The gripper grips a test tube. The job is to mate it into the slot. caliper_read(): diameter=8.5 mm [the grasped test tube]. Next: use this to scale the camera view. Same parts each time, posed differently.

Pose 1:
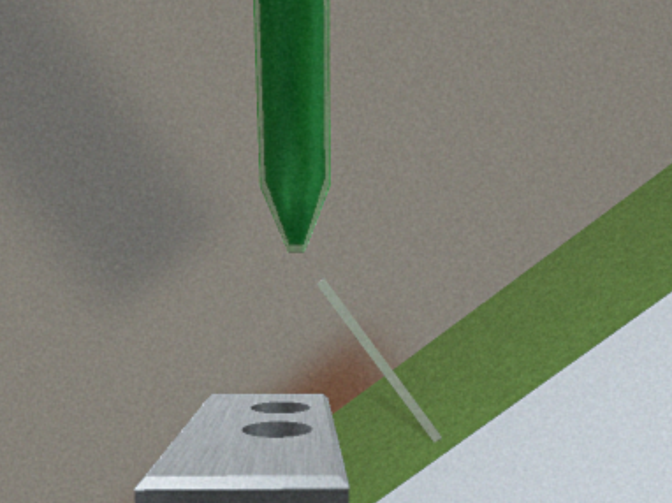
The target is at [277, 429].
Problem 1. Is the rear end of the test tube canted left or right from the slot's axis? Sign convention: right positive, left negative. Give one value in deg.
-1
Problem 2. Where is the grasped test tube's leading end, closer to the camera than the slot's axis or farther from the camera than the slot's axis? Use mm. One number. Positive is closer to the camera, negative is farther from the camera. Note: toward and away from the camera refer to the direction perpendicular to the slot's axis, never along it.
+9.2
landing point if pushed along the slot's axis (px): [297, 444]

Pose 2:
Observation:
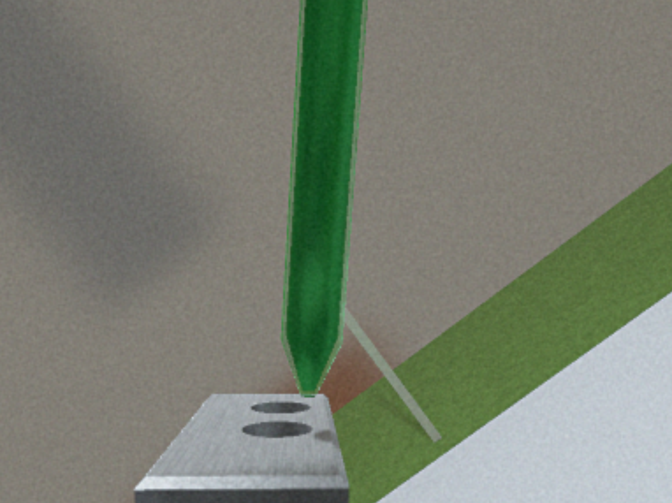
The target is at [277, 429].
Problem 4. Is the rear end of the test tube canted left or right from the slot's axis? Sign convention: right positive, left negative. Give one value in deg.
+4
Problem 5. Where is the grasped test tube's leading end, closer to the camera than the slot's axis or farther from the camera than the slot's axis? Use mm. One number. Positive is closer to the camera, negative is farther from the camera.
+3.0
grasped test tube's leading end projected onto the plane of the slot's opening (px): [307, 433]

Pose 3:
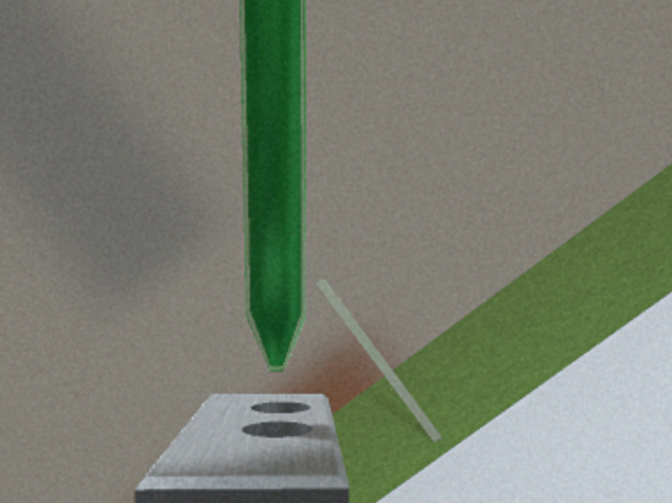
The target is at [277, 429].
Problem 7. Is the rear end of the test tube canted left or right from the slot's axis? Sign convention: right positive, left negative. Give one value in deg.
0
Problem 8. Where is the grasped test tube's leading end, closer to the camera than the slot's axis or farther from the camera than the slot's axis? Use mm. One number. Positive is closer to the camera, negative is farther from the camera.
0.0
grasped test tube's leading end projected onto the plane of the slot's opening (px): [277, 429]

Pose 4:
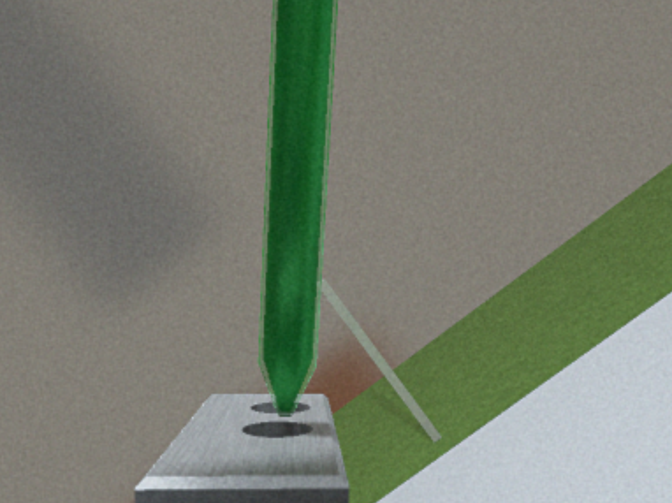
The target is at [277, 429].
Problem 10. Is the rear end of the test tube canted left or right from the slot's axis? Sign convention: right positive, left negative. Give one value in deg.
+3
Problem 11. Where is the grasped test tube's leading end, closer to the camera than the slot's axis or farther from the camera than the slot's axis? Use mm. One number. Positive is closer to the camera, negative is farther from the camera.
-1.1
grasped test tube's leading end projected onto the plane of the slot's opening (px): [284, 427]

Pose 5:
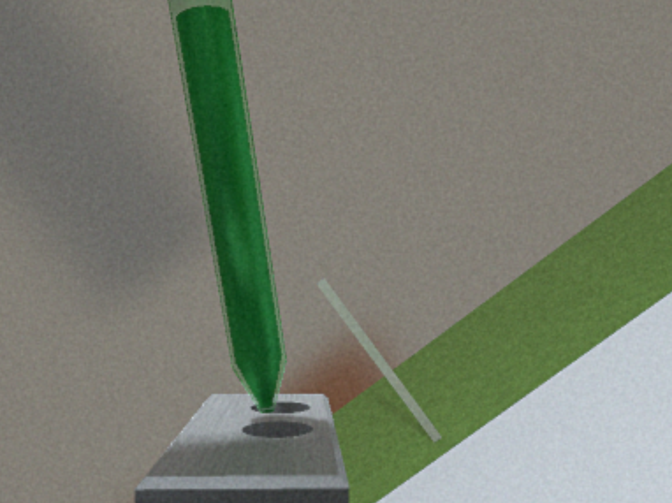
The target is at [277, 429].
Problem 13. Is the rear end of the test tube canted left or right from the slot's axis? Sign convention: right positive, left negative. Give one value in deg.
-8
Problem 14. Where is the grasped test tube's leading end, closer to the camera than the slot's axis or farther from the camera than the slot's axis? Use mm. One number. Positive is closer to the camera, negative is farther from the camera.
-7.0
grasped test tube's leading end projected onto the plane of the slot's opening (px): [267, 418]
